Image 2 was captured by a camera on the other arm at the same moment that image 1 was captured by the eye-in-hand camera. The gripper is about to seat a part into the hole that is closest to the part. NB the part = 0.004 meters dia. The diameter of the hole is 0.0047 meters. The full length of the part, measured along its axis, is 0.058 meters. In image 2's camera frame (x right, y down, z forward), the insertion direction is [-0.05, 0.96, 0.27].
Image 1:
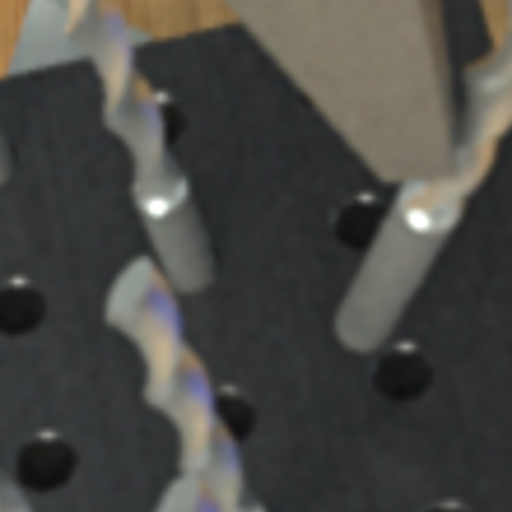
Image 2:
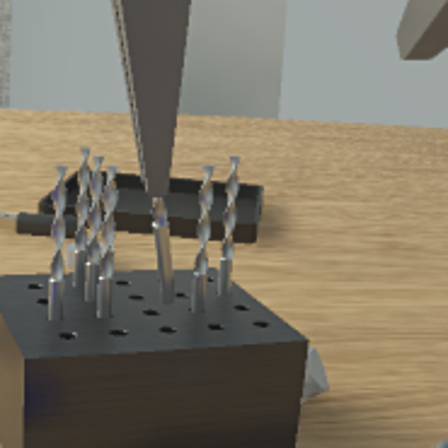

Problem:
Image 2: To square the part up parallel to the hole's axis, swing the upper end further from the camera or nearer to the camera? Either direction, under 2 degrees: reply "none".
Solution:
Further
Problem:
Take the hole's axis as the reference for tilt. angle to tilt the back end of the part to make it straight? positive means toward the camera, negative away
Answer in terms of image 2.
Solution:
-19°
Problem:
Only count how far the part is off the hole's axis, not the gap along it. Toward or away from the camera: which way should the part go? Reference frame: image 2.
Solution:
Toward the camera
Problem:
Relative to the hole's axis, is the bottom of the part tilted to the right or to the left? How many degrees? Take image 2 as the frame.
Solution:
Right, 8 degrees
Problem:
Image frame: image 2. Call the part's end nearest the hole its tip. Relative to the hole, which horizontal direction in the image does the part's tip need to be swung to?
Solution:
Left
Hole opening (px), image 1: [402, 373]
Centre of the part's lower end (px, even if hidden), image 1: [361, 327]
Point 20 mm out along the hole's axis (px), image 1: [369, 238]
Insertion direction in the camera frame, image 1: [0.02, 0.38, 0.92]
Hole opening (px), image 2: [167, 329]
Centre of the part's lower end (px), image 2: [168, 301]
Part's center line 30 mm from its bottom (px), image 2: [159, 209]
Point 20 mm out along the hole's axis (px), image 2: [172, 260]
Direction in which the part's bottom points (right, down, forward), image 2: [0.12, 0.82, 0.56]
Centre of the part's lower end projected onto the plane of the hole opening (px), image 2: [167, 327]
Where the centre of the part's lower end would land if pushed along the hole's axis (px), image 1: [373, 374]
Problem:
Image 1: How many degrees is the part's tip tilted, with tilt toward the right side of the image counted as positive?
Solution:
-15°
